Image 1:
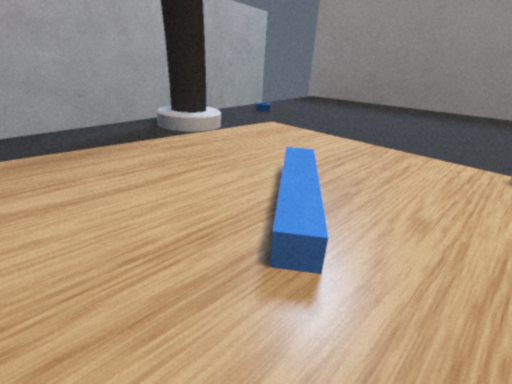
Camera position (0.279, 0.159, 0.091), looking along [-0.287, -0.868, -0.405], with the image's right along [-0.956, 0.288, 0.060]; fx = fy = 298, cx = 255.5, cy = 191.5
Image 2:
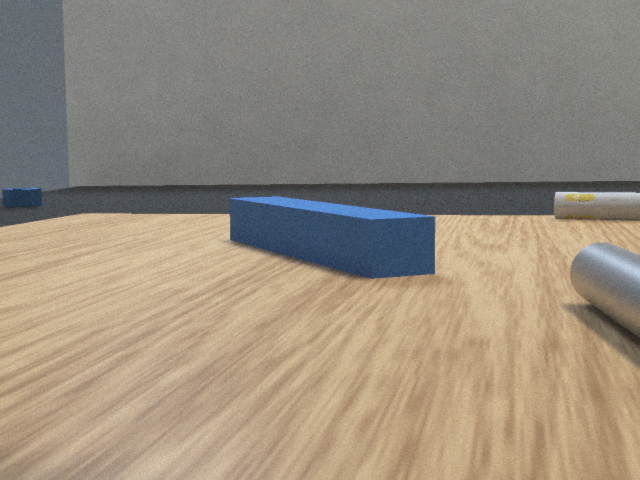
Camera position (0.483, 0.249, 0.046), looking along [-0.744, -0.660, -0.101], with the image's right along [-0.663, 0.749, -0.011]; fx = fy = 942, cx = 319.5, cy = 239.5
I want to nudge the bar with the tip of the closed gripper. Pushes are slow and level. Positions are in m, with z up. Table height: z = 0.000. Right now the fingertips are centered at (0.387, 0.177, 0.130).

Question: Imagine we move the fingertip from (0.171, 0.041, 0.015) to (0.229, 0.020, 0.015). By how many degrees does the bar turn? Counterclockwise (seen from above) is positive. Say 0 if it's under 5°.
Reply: -26
